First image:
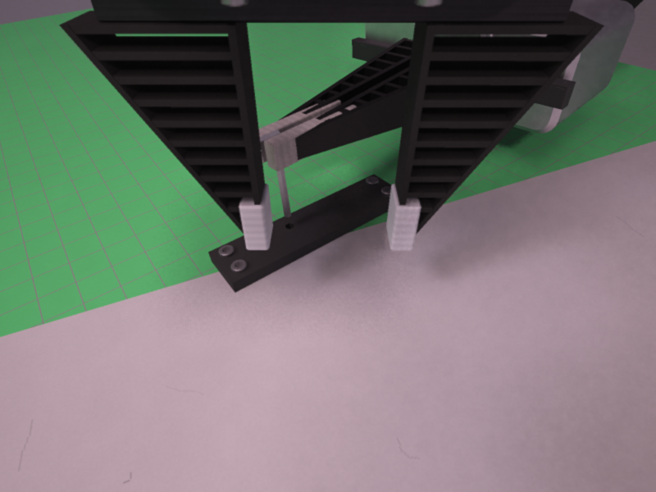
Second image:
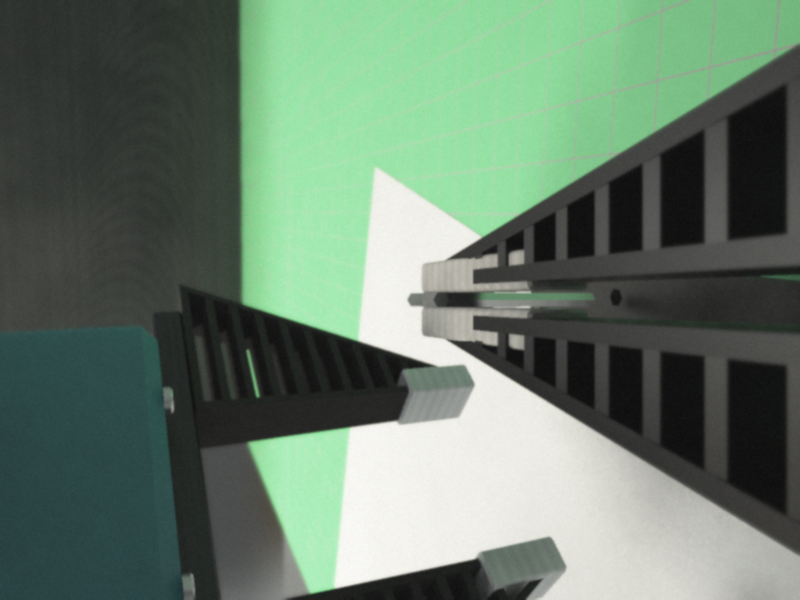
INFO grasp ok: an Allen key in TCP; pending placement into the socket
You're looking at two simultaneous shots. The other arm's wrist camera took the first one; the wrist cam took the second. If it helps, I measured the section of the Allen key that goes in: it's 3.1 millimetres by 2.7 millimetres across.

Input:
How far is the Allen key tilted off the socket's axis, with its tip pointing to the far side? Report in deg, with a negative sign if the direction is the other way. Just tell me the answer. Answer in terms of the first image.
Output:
-1
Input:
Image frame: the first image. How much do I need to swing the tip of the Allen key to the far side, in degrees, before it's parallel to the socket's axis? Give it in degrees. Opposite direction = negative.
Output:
1
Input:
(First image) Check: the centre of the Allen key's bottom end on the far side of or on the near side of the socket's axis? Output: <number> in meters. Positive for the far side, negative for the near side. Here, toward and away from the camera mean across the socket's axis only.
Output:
-0.0005
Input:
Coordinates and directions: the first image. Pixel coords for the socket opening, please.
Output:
(289, 226)
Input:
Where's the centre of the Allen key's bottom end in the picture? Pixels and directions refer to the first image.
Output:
(287, 215)
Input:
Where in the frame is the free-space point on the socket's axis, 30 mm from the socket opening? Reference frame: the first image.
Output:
(280, 160)
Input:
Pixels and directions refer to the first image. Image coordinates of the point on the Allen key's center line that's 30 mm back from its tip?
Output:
(276, 145)
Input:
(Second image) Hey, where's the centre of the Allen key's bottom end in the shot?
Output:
(590, 299)
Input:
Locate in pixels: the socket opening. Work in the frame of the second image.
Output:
(615, 297)
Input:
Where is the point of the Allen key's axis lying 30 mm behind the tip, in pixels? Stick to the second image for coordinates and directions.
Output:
(456, 299)
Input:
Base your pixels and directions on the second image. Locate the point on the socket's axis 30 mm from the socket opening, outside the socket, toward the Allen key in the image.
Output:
(485, 301)
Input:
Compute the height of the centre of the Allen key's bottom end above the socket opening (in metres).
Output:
0.0058 m
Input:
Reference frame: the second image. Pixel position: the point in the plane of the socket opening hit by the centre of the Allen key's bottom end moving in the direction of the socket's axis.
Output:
(614, 299)
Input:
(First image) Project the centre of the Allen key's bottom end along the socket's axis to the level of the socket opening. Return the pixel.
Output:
(289, 226)
